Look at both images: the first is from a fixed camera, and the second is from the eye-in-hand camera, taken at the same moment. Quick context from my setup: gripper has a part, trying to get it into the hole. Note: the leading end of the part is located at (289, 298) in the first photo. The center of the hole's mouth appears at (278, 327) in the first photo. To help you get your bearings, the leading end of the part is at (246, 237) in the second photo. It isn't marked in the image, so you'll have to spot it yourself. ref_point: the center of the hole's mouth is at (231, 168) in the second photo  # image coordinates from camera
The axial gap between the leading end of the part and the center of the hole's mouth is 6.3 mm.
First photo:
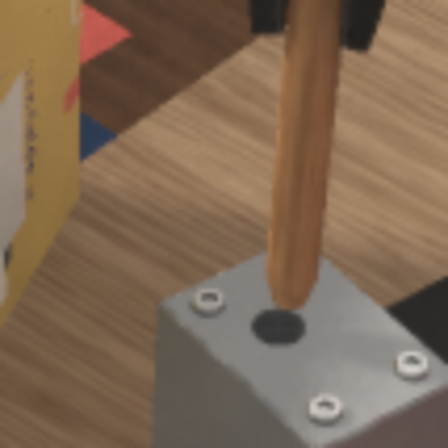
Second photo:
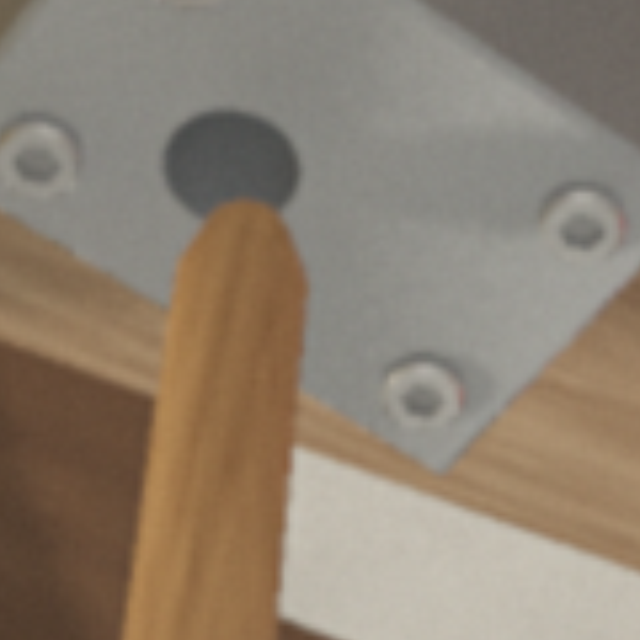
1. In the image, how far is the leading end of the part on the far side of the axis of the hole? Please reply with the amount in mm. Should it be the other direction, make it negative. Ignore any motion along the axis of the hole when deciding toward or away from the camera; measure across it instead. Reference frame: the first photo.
-1
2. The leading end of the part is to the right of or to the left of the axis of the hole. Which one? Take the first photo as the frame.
right
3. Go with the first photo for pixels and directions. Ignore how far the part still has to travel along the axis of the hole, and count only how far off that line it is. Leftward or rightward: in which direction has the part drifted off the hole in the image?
Rightward
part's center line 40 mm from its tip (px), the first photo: (310, 73)
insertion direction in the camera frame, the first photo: [0.02, 0.61, 0.79]
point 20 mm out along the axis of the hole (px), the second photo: (206, 373)
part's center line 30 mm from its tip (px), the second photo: (208, 571)
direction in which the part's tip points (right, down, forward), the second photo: [0.00, -0.72, 0.69]
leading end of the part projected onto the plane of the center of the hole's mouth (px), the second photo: (253, 175)
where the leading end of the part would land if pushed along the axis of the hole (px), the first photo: (286, 330)
